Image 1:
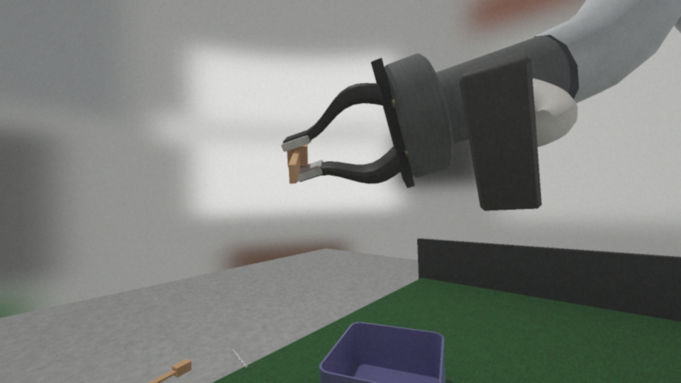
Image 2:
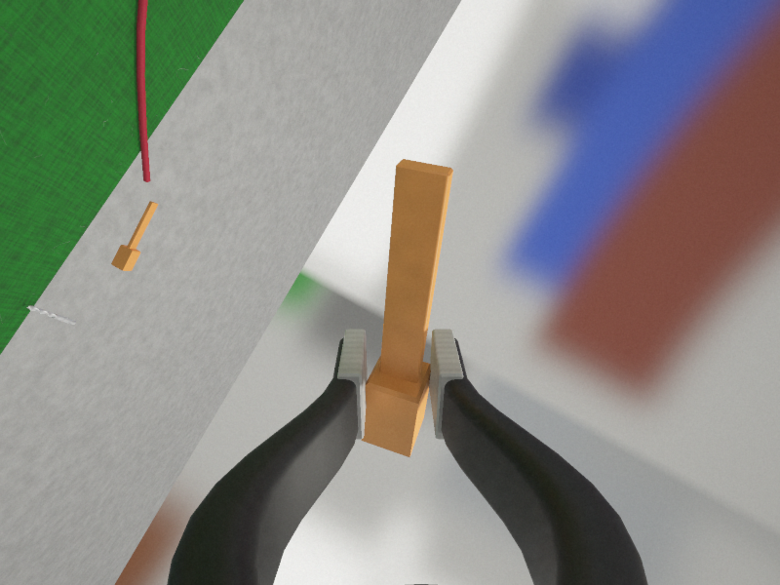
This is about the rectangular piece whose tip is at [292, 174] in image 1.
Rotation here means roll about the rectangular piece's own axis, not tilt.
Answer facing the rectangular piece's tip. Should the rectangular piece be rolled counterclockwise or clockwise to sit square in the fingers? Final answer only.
Counterclockwise
